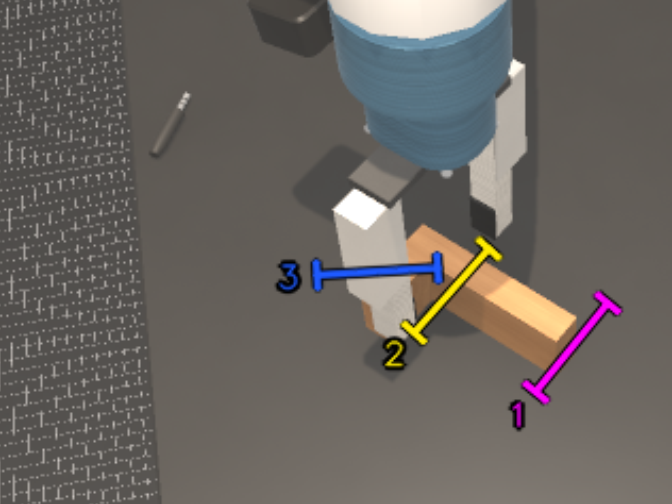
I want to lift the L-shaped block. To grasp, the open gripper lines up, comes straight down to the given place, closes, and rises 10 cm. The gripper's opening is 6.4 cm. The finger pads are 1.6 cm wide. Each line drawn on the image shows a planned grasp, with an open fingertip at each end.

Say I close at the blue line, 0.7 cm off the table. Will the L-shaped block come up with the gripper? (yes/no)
no
